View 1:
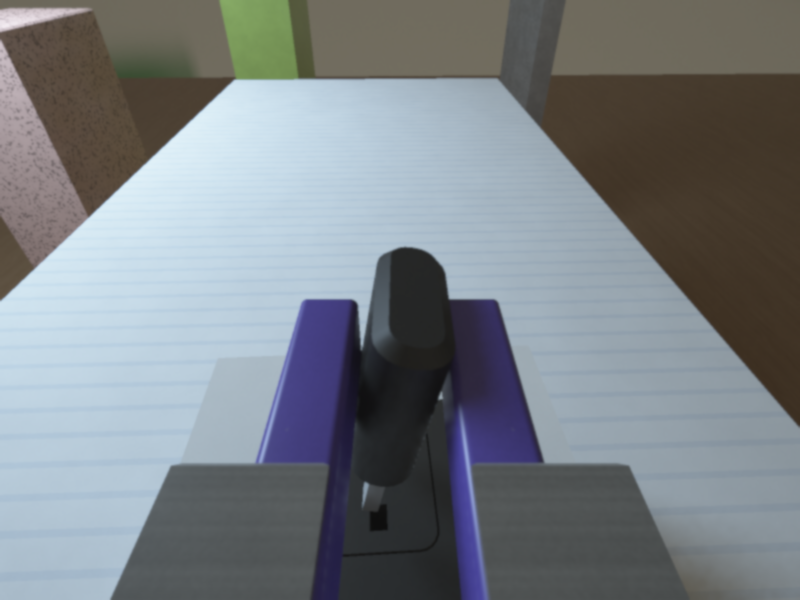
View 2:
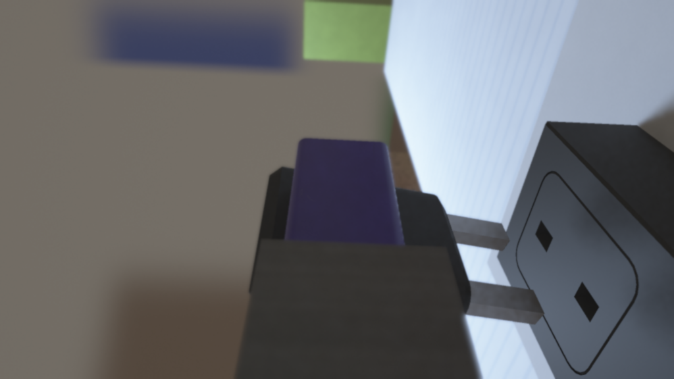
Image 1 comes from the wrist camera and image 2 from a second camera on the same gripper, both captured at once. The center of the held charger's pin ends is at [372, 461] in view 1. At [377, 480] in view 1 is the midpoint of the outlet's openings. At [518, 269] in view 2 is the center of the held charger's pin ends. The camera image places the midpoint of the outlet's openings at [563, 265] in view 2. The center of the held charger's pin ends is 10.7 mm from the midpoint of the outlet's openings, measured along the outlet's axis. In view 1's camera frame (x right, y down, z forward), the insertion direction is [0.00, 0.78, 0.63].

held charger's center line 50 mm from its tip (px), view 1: [404, 334]
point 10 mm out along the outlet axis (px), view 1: [376, 461]
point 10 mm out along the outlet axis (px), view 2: [522, 264]
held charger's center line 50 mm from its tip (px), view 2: [314, 236]
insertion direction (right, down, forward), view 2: [1.00, 0.03, 0.06]
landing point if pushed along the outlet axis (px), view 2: [561, 270]
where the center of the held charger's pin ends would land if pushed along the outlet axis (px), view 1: [373, 481]
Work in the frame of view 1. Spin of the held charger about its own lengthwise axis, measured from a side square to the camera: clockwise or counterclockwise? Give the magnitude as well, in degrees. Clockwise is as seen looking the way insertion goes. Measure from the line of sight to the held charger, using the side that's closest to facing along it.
counterclockwise, 10°
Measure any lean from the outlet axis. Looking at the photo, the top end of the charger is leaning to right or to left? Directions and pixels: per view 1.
right
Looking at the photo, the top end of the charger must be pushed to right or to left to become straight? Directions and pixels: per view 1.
left
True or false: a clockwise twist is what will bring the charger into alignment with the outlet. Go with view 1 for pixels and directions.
False
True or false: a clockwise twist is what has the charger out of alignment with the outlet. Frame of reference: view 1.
True
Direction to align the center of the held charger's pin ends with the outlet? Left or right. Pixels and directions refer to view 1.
right
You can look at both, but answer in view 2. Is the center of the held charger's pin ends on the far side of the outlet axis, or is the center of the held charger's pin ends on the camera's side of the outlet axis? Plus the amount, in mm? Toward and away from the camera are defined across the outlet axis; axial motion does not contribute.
far side, 0.7 mm
